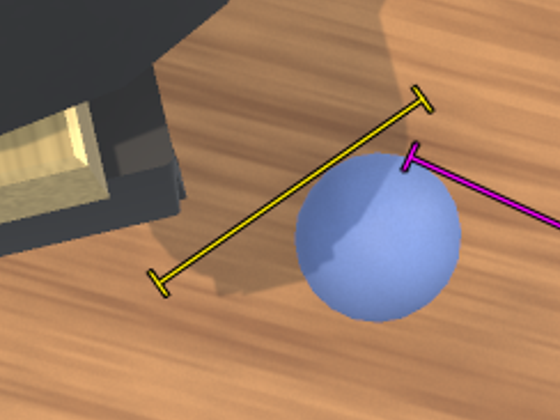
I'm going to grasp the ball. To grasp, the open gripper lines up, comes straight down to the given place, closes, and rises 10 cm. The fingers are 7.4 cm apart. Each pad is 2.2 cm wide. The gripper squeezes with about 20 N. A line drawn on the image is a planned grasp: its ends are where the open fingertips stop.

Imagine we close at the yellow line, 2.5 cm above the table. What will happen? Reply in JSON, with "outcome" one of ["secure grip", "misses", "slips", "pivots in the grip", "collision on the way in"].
{"outcome": "slips"}
